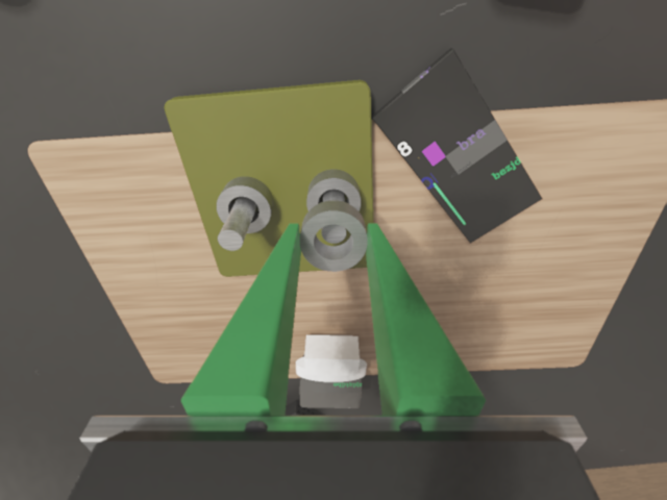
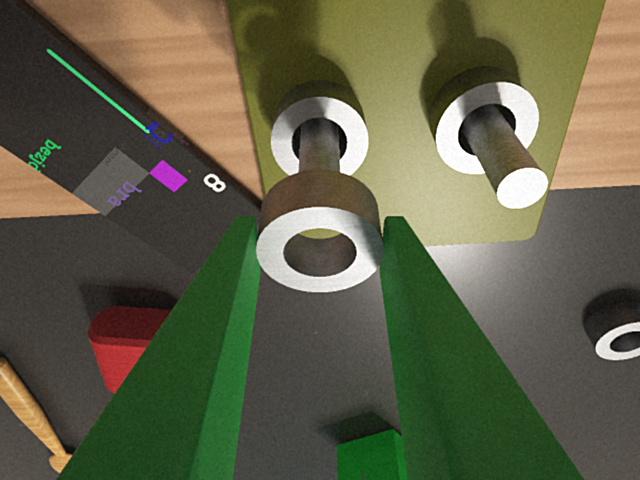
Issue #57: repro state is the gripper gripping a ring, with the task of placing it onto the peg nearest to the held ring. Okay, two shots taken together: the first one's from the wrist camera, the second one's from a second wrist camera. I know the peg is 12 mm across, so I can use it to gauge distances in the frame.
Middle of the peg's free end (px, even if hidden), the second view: (319, 202)
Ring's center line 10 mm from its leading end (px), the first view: (333, 239)
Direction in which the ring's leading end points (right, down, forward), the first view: [0.01, -0.47, 0.88]
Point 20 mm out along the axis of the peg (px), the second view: (319, 255)
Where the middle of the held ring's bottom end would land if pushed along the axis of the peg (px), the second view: (319, 211)
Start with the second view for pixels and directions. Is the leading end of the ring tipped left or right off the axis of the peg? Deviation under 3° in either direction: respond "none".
none
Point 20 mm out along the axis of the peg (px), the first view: (333, 256)
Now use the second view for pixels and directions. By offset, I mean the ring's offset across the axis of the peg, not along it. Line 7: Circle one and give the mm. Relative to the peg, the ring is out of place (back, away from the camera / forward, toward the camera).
Back, away from the camera, 2.7 mm
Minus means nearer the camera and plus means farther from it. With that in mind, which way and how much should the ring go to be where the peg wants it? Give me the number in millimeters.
-2.7 mm
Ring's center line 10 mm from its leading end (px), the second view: (319, 243)
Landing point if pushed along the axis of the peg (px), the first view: (333, 228)
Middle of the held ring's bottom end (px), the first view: (333, 230)
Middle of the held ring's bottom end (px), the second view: (319, 215)
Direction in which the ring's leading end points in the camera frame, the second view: [-0.01, -0.73, 0.69]
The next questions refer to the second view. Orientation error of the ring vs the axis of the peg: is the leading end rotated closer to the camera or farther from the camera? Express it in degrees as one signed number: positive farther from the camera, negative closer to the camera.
-6
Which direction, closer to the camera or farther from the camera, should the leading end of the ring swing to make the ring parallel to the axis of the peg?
Farther
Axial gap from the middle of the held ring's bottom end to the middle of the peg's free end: 0.0017 m
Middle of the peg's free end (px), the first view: (333, 232)
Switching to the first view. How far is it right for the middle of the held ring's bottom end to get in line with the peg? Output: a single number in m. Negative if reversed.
0.0001
